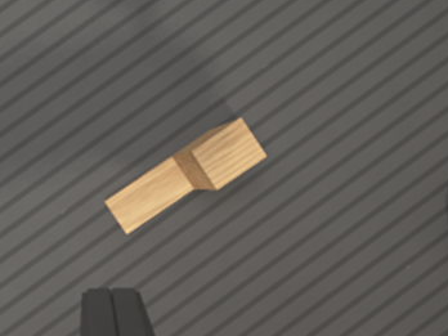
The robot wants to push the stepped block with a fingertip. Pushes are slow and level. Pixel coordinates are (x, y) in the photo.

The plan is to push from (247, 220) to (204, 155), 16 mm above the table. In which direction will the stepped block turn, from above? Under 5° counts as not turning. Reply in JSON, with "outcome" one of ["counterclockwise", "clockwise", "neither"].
{"outcome": "counterclockwise"}
